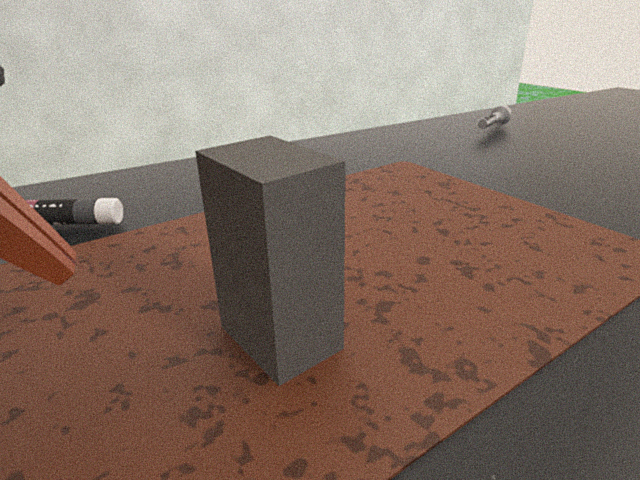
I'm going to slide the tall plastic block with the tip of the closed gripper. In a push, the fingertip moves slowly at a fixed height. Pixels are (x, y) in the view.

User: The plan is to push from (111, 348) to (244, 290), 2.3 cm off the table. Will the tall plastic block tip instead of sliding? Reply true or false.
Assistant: false
